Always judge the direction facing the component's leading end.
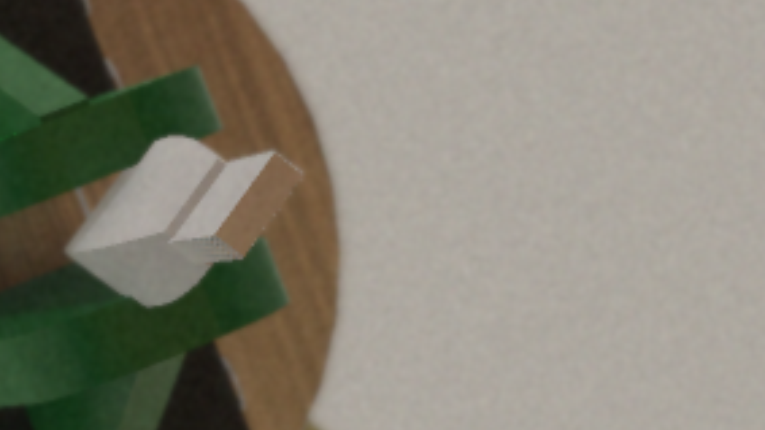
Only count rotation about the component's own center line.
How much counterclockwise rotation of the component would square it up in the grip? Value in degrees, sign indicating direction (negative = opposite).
-31.7
